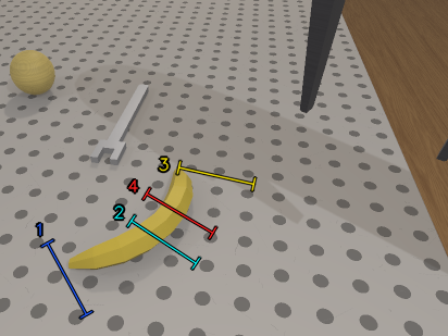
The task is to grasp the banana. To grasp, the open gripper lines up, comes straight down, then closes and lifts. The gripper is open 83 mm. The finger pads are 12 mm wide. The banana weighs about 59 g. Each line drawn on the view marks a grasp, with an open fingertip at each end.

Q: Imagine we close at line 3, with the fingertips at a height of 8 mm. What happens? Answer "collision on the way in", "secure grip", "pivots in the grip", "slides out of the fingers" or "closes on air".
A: collision on the way in
